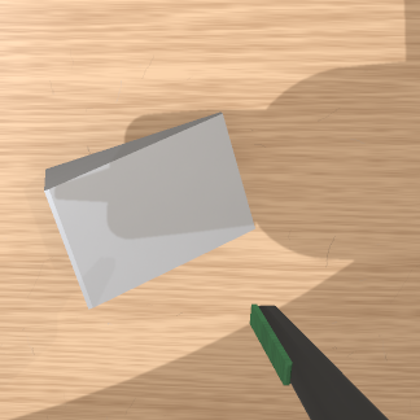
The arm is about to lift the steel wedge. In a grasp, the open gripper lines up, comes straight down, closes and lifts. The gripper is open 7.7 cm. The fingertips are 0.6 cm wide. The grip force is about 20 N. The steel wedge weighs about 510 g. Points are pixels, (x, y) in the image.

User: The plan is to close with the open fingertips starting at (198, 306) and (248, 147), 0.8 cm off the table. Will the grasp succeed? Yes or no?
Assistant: No
